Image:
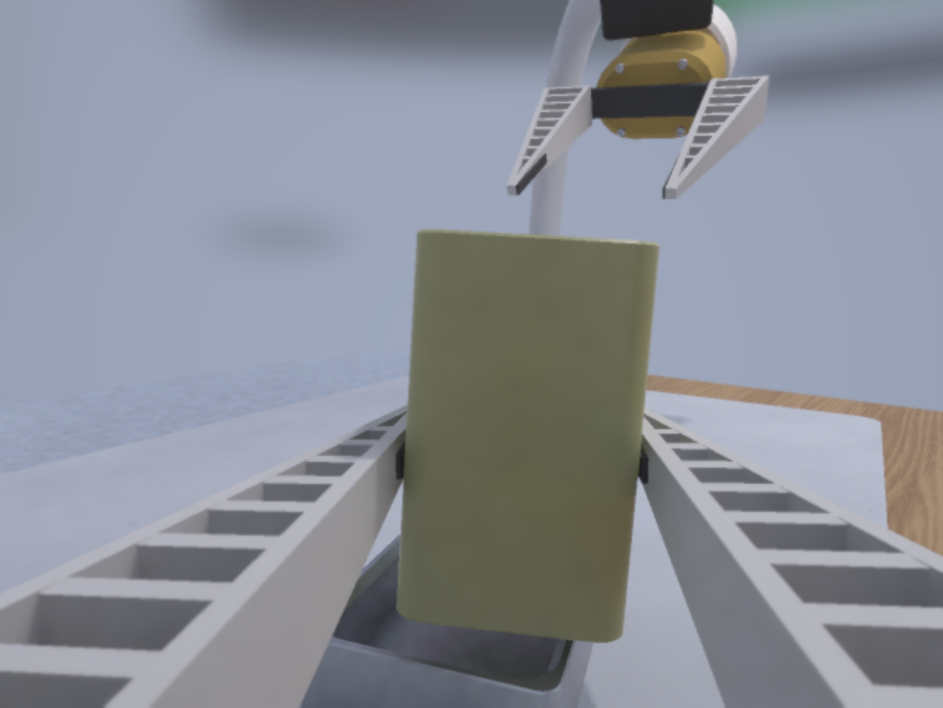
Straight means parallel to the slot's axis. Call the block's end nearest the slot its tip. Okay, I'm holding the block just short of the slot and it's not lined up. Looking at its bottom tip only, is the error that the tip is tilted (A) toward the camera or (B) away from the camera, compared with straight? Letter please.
A
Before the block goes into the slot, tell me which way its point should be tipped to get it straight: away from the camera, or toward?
Away
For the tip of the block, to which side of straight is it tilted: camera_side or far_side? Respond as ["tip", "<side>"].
["tip", "camera_side"]
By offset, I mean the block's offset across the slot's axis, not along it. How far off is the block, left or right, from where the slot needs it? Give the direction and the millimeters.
8.5 mm right
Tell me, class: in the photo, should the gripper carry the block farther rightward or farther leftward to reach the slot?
It should carry it farther leftward.
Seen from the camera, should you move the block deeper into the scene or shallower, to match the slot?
Deeper
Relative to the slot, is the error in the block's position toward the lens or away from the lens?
Toward the lens
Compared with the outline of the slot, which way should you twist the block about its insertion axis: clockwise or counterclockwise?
Twist it clockwise.
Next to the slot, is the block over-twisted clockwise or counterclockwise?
counterclockwise
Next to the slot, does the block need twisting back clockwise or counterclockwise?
clockwise
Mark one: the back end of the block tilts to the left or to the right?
right
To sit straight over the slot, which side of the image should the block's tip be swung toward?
Right
